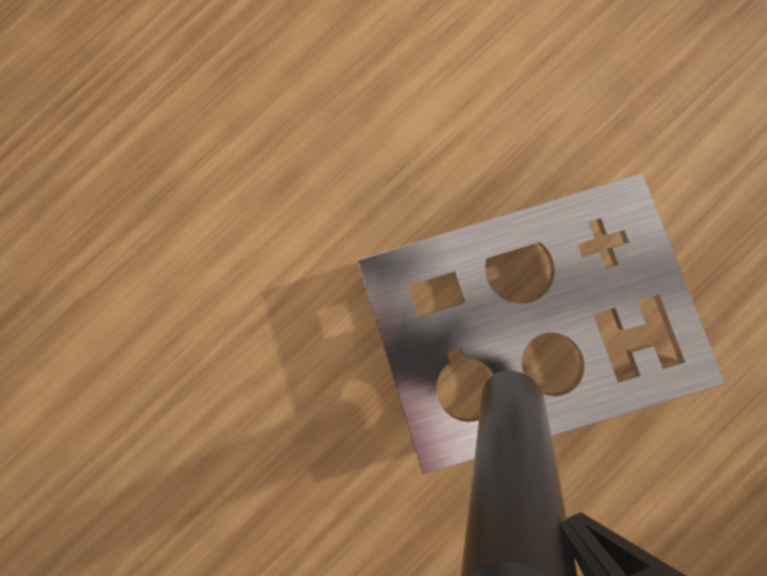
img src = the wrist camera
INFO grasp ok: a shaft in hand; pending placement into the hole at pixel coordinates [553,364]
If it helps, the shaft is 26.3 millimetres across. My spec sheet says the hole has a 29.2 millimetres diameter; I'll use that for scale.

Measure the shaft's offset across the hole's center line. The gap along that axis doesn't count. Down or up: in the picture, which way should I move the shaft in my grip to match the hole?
up

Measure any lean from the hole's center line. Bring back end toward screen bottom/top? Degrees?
Toward screen top, 8°

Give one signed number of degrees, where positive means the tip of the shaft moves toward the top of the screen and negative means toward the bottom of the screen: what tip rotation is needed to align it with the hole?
-8

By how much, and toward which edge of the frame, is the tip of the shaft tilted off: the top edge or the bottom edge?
8° toward the top edge

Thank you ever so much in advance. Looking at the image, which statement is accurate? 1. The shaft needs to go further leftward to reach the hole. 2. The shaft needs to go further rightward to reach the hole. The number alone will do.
2

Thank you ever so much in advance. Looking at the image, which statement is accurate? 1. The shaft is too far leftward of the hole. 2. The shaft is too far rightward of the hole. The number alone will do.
1

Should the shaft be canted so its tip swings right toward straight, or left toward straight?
Left

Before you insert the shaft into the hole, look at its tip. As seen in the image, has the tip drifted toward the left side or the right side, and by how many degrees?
The right side, 17 degrees
